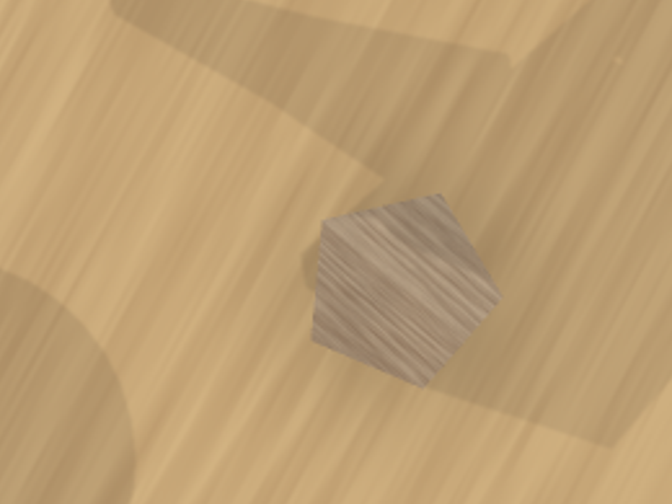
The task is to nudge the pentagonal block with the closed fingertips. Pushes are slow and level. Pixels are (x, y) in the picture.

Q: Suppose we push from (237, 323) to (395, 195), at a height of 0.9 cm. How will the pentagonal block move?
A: It slides, and turns clockwise by about 35° (seen from above).
